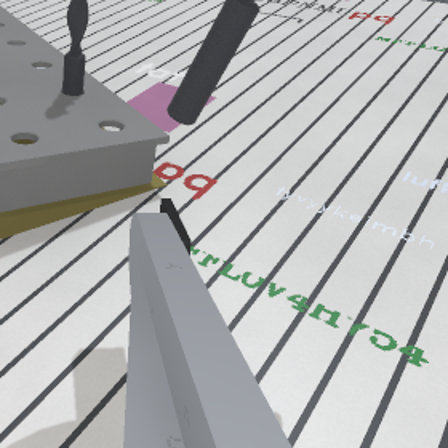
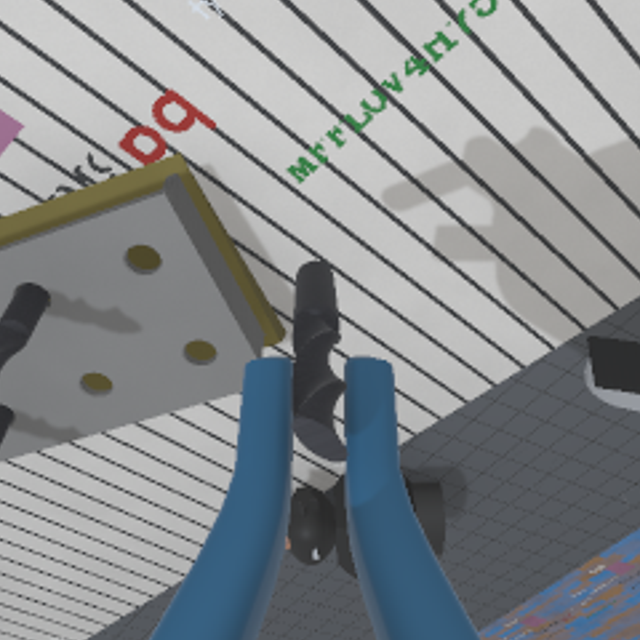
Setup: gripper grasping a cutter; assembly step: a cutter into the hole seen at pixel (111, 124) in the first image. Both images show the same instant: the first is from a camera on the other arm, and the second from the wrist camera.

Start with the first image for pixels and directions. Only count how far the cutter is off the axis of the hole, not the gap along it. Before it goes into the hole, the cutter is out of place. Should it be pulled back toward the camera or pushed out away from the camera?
Pushed out
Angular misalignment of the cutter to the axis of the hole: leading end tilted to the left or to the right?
left
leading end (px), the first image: (179, 118)
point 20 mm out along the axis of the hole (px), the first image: (117, 70)
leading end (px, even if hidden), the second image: (314, 278)
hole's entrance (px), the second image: (142, 260)
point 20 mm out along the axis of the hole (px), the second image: (124, 308)
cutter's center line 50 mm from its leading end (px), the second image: (317, 361)
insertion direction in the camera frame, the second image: [0.00, -0.55, 0.84]
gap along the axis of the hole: 23 mm
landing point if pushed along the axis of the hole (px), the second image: (316, 225)
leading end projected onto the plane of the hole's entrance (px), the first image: (167, 191)
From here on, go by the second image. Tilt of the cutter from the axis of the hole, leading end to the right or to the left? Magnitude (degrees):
right, 3°
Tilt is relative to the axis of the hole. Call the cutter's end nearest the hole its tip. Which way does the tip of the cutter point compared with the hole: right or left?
Right
